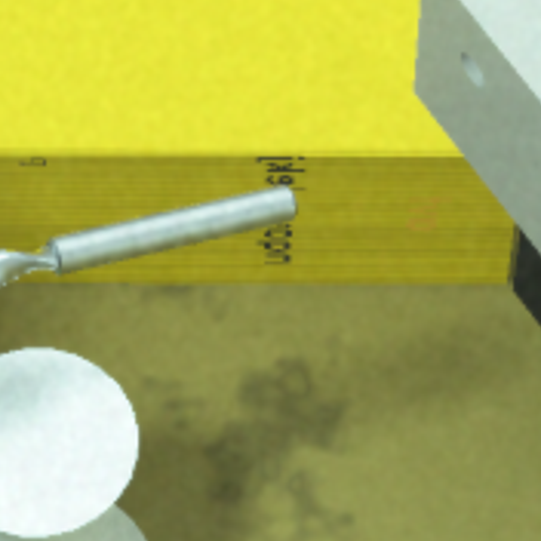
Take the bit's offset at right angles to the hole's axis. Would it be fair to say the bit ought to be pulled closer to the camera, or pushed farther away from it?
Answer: pulled

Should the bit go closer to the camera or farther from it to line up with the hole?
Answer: Closer

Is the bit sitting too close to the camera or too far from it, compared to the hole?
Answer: Too far

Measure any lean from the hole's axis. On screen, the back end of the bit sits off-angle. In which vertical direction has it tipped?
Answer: Up

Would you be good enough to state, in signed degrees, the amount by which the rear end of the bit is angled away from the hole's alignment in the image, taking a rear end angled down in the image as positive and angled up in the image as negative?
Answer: -18°

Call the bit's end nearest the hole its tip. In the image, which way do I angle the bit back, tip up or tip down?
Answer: Tip up

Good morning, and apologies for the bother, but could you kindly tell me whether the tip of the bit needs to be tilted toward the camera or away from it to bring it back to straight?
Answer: Toward

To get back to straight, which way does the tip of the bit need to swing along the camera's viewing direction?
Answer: Toward the camera

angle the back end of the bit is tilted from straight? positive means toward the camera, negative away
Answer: +5°

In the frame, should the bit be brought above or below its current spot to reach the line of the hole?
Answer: Above
